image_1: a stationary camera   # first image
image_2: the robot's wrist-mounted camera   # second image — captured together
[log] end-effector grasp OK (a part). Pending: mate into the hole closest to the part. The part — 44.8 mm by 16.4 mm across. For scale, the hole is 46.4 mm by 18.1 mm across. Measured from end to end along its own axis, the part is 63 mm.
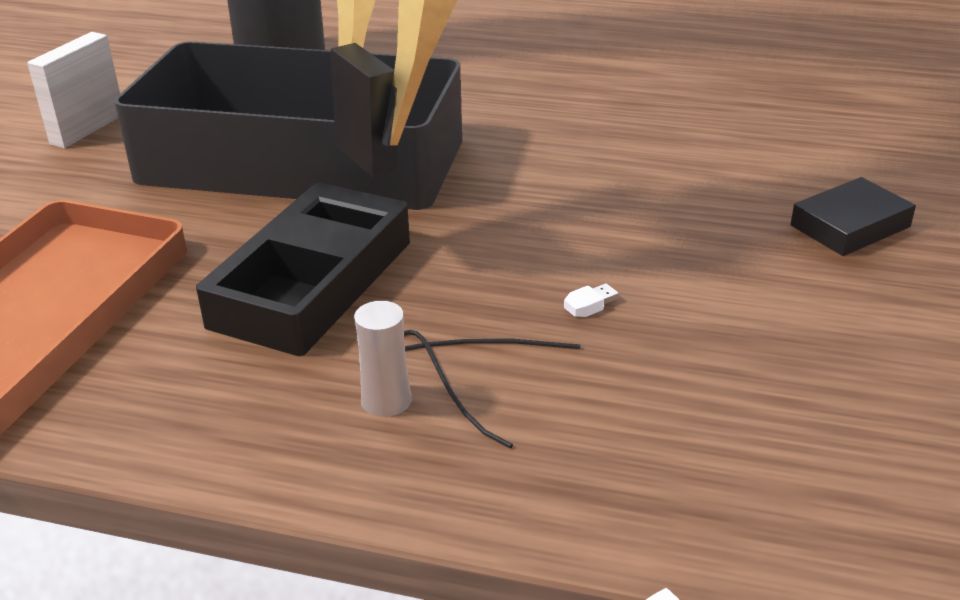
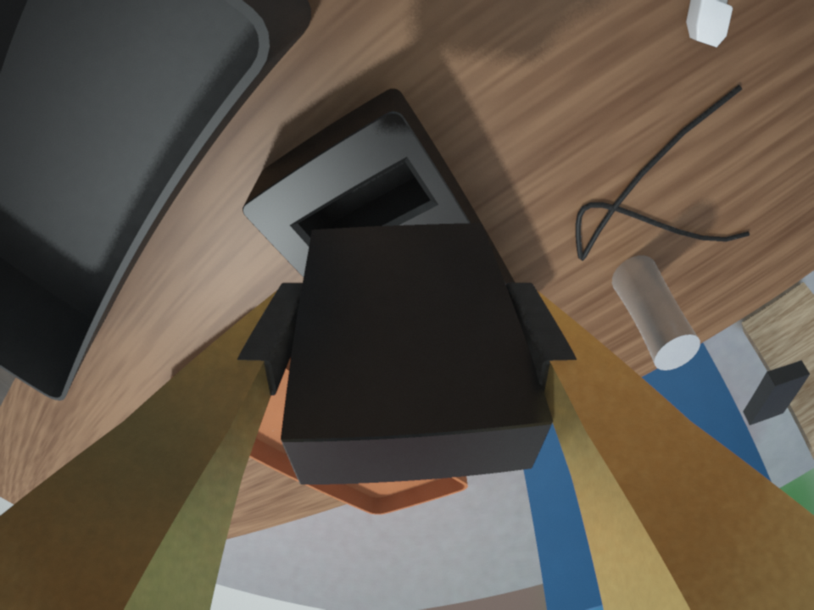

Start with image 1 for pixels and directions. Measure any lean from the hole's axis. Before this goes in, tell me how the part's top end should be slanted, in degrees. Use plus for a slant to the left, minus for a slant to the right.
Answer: +2°
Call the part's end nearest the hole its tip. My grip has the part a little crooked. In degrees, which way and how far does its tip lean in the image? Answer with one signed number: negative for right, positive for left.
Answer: 2°
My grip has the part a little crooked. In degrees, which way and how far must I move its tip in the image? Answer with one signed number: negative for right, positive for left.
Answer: -2°
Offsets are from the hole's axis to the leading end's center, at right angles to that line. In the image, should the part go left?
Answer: Yes
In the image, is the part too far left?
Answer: No
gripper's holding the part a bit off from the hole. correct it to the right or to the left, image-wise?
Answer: to the left
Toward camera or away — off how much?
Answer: 5.6 mm toward the camera.
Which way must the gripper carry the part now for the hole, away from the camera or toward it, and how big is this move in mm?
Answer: Away from the camera, 5.6 mm.
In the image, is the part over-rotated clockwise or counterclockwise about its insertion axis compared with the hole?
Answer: clockwise
